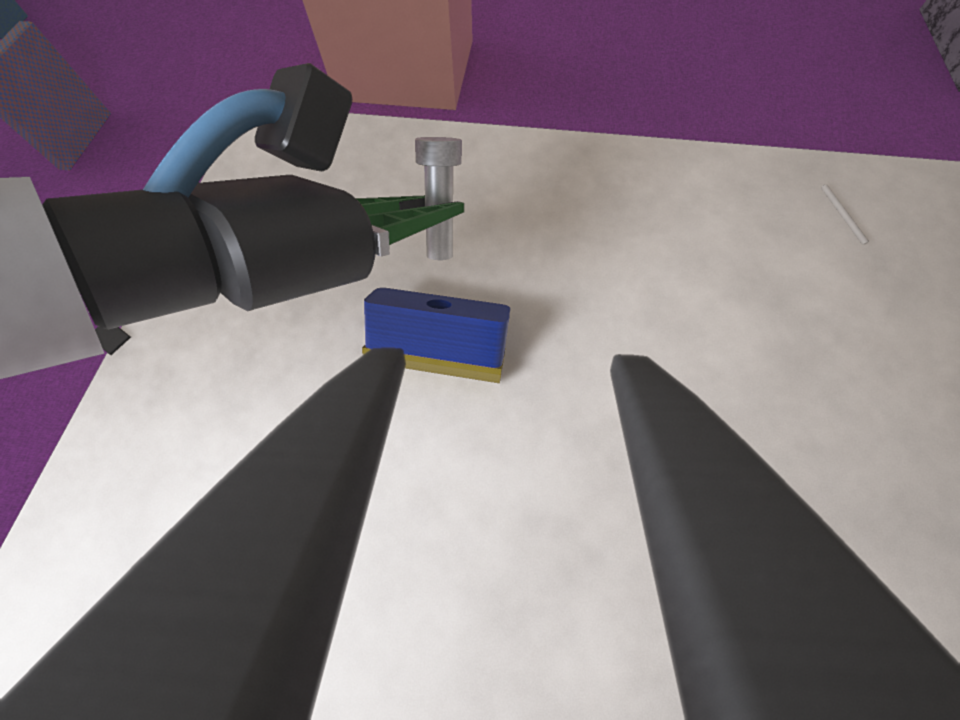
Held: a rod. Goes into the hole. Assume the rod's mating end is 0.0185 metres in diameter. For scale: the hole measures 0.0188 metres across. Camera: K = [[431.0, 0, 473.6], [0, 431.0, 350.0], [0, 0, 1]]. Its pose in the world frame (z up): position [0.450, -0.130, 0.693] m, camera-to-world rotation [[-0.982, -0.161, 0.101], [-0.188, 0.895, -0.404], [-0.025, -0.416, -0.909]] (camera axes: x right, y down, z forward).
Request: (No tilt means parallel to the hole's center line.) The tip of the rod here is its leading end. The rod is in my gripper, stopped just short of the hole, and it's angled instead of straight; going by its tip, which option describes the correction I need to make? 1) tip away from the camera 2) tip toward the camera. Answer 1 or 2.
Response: 2

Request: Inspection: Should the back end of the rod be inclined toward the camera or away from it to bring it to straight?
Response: The back end should be inclined 3.0° away from the camera.

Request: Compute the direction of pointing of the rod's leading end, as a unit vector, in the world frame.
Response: [-0.06, 0.57, -0.82]

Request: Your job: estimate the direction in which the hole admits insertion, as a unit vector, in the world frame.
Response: [-0.01, 0.62, -0.78]

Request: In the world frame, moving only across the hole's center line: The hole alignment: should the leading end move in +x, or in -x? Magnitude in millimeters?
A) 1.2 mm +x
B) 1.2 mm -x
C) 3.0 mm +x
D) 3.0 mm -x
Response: B

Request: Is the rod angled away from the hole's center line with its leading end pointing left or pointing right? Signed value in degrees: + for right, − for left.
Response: 3.6

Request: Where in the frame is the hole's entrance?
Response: (439, 304)

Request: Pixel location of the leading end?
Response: (439, 255)

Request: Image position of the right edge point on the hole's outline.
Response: (451, 304)

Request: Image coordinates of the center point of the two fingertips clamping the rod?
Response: (448, 203)

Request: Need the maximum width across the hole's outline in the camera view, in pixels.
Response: 25

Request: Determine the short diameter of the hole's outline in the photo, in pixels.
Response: 9

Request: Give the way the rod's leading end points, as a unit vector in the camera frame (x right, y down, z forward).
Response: [-0.03, 0.86, 0.51]

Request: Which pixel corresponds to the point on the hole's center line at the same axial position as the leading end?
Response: (441, 255)

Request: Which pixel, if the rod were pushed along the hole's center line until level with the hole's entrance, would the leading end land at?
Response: (437, 304)
